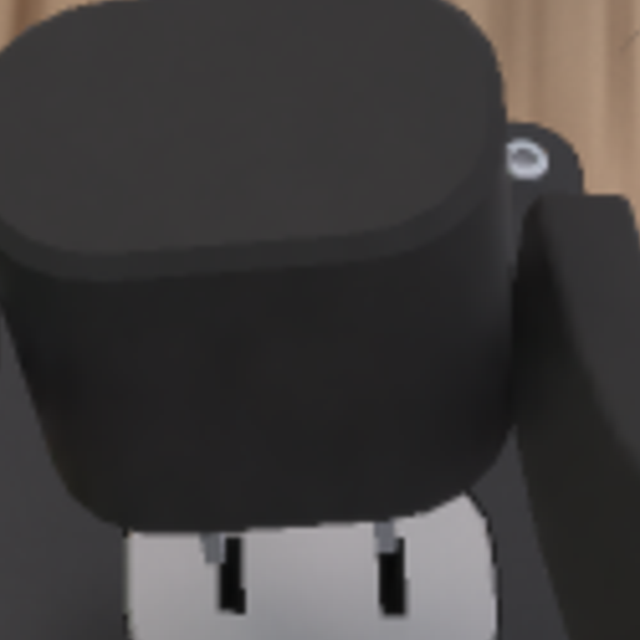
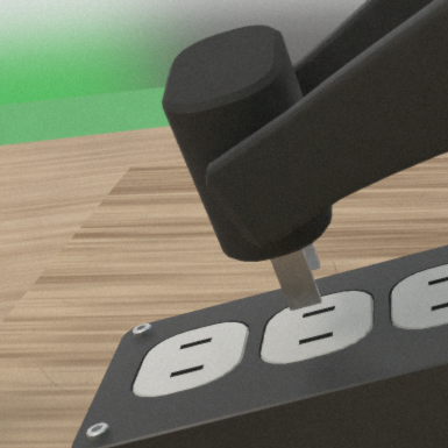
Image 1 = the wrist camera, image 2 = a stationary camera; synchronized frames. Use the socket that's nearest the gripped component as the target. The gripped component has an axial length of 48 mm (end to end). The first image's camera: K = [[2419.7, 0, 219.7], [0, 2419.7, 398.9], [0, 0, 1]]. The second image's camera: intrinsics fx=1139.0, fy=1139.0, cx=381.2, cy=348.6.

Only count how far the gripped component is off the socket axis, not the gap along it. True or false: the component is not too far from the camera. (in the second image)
True
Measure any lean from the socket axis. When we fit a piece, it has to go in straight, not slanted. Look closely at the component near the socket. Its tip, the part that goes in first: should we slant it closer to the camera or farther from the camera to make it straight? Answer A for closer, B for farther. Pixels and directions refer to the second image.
A
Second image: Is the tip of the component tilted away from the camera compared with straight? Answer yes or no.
yes
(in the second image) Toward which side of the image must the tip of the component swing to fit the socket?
Left
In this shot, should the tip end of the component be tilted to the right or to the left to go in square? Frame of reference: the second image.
It should be tilted to the left.
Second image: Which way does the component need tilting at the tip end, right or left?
Left
